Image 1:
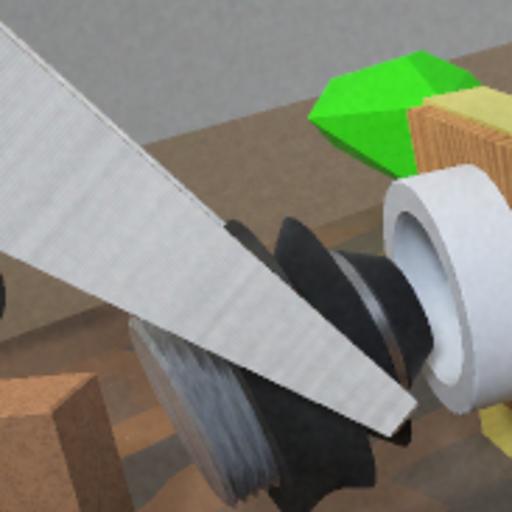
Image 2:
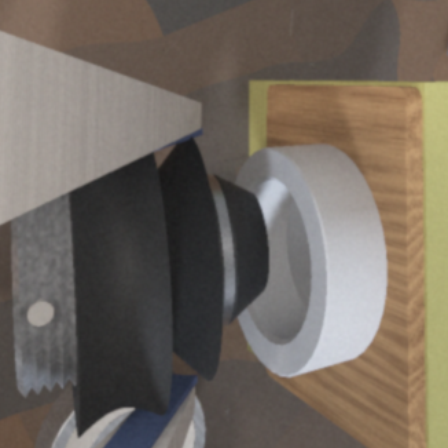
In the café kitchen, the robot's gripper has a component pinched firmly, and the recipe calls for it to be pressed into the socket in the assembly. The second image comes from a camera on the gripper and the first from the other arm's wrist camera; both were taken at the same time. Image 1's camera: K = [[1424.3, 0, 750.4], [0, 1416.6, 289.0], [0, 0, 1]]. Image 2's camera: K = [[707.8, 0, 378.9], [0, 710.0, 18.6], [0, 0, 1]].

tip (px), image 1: (405, 304)
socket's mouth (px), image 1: (426, 299)
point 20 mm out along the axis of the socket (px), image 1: (326, 326)
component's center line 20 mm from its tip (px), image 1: (313, 349)
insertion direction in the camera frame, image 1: [0.85, -0.26, 0.47]
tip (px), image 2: (255, 241)
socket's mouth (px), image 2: (270, 258)
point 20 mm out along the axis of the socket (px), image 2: (183, 273)
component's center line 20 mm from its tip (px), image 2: (161, 257)
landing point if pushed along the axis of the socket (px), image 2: (268, 239)
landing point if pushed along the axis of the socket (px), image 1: (421, 300)

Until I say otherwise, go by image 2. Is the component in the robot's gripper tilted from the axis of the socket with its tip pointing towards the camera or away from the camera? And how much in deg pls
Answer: 11° towards

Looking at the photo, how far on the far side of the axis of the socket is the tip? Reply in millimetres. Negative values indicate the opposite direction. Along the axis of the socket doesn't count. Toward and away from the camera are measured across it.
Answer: 0.1

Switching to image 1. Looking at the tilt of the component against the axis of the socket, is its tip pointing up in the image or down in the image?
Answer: up
